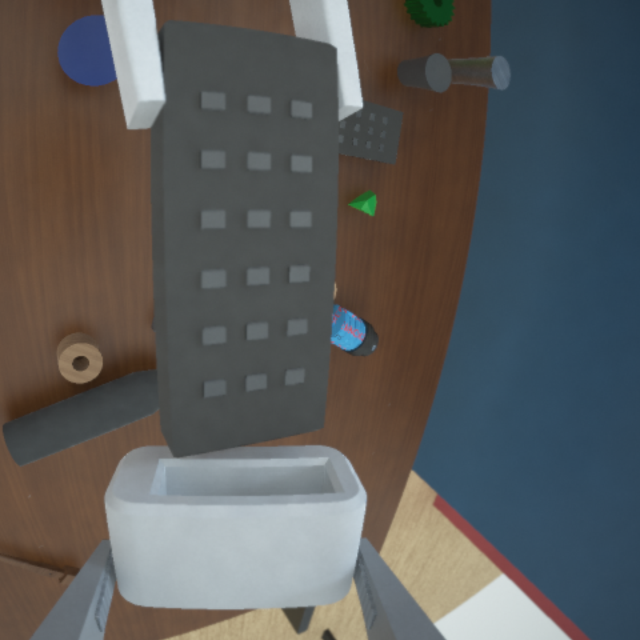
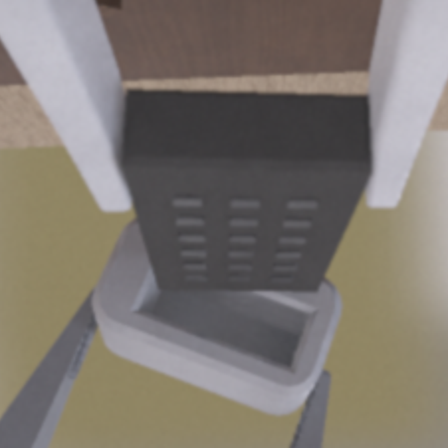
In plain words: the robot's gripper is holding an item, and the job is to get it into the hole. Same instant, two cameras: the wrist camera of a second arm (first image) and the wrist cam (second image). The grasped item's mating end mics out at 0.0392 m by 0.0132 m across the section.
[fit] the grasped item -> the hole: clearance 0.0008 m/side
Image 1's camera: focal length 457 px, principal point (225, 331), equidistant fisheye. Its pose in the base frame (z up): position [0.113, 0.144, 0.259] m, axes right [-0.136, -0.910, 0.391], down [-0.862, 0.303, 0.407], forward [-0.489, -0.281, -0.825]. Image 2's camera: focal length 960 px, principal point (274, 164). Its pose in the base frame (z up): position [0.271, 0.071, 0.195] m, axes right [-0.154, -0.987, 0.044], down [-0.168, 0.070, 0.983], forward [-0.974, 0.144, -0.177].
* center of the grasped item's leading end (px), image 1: (243, 434)
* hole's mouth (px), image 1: (246, 476)
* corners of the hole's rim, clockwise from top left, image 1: (164, 461), (324, 460), (337, 489), (156, 491)
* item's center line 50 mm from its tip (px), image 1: (245, 231)
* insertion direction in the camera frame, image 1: [0.00, 0.98, 0.20]
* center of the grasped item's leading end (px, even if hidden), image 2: (238, 265)
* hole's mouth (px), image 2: (225, 310)
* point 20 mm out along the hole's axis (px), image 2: (228, 287)
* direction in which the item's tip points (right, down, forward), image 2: [-0.05, 0.33, 0.94]
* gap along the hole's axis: 7 mm
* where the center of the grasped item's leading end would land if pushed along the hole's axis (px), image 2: (237, 273)
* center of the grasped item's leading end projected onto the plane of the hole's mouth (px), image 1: (242, 457)
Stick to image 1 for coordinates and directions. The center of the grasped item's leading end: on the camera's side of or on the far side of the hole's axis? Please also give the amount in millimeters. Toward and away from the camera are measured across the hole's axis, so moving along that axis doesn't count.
far side, 10 mm
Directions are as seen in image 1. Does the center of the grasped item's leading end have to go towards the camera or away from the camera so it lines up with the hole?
towards
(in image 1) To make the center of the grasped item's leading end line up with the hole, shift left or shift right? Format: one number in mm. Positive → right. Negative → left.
1
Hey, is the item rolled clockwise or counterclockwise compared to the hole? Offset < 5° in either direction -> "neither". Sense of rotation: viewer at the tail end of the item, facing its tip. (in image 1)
counterclockwise
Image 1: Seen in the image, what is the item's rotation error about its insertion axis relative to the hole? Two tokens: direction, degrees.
anticlockwise 20
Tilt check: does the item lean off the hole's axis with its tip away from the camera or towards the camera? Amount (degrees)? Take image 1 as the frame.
away, 5°
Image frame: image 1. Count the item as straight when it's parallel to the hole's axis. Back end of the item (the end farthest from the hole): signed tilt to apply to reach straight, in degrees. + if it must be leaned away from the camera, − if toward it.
5°
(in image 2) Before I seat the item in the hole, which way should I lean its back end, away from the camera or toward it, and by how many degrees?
Away from the camera, by 5 degrees.
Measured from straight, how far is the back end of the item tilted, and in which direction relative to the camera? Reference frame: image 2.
5°, toward the camera
